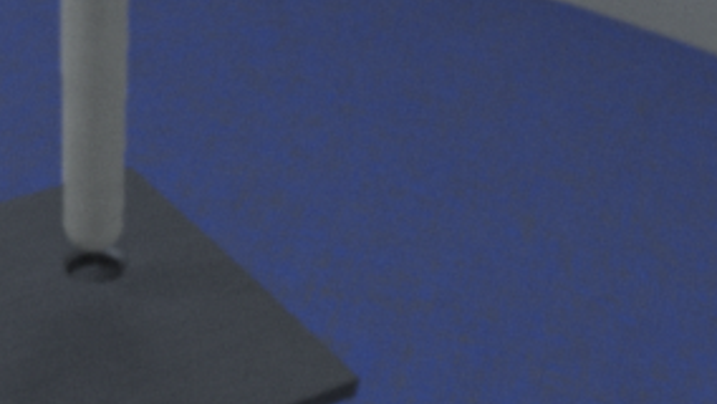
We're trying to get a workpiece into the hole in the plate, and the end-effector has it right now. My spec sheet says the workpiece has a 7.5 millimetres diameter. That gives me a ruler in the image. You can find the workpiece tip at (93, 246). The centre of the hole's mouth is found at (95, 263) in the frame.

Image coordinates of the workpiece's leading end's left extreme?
(80, 246)

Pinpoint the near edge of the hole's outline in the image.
(95, 280)

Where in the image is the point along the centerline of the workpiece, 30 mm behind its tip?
(94, 32)

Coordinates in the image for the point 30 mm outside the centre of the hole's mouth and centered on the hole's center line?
(96, 63)

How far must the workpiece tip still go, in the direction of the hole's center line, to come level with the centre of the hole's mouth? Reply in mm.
6.2 mm

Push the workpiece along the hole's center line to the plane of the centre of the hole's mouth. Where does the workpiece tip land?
(93, 284)

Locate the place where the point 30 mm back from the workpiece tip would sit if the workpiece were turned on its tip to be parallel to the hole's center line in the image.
(94, 32)

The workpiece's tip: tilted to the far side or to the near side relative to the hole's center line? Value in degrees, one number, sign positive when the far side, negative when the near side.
0

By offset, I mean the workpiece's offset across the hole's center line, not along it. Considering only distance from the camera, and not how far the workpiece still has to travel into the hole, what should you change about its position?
Move it farther from the camera

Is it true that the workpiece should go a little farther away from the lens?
Yes

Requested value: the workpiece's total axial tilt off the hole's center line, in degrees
0°
